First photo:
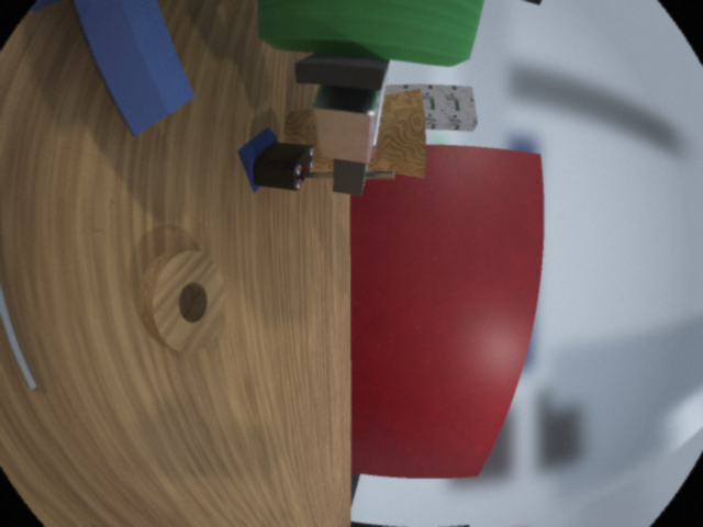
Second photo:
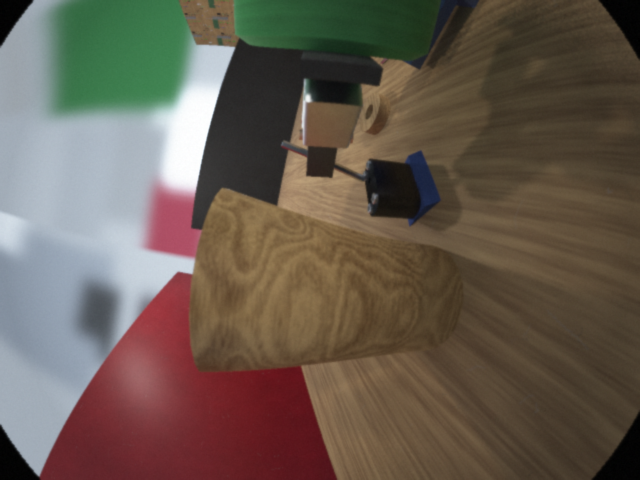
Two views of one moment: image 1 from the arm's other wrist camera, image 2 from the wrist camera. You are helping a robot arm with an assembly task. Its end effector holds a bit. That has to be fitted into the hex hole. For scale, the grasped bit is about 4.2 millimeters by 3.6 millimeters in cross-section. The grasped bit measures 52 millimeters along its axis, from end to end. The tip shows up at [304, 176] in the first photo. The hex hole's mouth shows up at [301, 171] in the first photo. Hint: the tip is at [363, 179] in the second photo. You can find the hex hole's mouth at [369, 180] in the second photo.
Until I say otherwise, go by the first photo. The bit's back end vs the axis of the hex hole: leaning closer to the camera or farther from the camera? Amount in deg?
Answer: 19° closer
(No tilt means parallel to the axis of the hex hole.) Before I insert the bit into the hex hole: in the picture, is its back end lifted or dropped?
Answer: Lifted
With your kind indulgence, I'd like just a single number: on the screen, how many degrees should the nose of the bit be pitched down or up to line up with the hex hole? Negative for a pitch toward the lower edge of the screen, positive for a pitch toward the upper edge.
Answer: +8°
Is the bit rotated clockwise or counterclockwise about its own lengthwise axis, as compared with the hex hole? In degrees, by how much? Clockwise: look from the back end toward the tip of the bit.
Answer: Unclear from this view: somewhere between 0° and 36° counterclockwise. I'd look again from closer, or from another side.
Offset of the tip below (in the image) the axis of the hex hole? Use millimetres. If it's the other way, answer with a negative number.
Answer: 2.3
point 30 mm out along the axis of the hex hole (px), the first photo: [352, 178]
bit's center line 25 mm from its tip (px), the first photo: [344, 175]
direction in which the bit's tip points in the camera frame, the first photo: [-0.91, -0.13, 0.40]
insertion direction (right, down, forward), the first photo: [-0.98, -0.18, 0.05]
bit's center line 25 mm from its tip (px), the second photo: [325, 161]
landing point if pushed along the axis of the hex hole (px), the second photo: [368, 179]
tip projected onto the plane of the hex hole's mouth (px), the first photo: [300, 175]
